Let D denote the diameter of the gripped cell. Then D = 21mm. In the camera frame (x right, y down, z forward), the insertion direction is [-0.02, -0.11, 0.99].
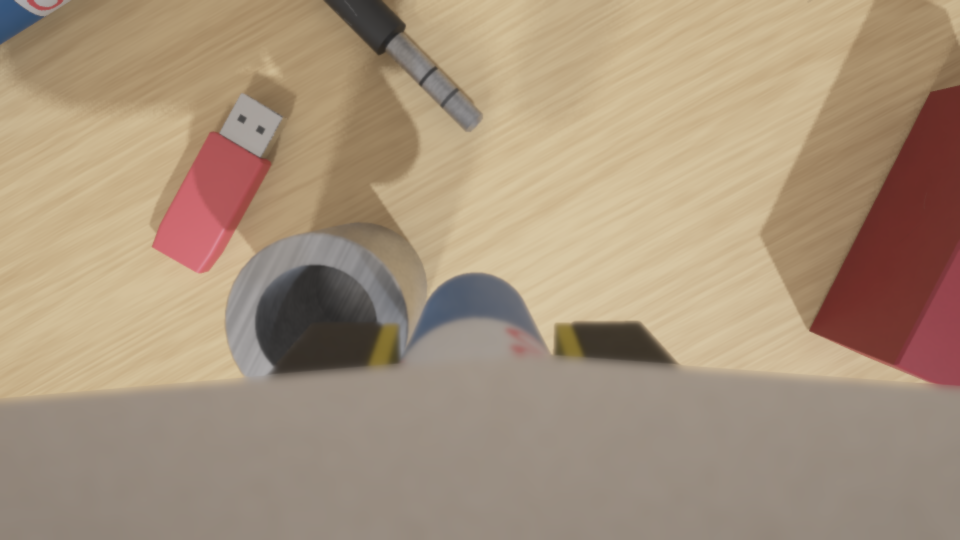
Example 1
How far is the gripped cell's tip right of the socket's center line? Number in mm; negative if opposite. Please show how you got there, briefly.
Tip at (475, 326), socket at (316, 325)
Gap along the axis ≈ 0.2 mm
Pushed straight in, it lands at (475, 326)
Its miss has a component of 159.2 px right
Scale that way ≈ 5.23 px/mm
Offset = 159.2 / 5.23 = 30.4 mm
Answer: 30.4
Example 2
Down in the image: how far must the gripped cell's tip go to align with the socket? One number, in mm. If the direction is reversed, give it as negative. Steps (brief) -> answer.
Tip at (475, 326), socket at (316, 325)
Gap along the axis ≈ 0.2 mm
Pushed straight in, it lands at (475, 326)
Its miss has a component of 1.5 px down in the image
Scale that way ≈ 5.13 px/mm
Offset = 1.5 / 5.13 = 0.3 mm
Answer: -0.3
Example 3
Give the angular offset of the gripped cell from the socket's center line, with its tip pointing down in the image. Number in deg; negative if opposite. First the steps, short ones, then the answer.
Tip at (475, 326)
20 mm back along its center line: (476, 351)
If it were straight, that would be at (476, 351)
The difference has a component of 0.1 px up in the image
At about 6.1 px/mm, that's 0.1 / 6.1 = 0.0 mm
Its back end leans asin(0.0 / 20) = 0° that way
Answer: 0
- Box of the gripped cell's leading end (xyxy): [421, 272, 529, 379]
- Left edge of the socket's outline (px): (254, 325)
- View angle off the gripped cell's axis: 12 degrees
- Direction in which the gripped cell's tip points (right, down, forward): [-0.02, -0.11, 0.99]
